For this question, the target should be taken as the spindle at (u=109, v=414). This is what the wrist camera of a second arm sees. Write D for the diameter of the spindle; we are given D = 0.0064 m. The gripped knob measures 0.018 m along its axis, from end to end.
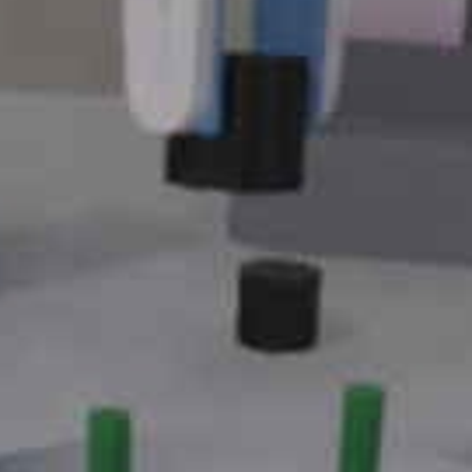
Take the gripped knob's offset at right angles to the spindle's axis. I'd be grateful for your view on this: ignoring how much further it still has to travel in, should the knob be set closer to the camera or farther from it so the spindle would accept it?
closer
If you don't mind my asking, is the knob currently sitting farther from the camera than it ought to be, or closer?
farther
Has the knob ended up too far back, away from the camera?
Yes
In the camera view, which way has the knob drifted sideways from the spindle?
To the right
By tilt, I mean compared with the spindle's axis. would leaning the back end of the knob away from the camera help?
no
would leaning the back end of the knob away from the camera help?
no
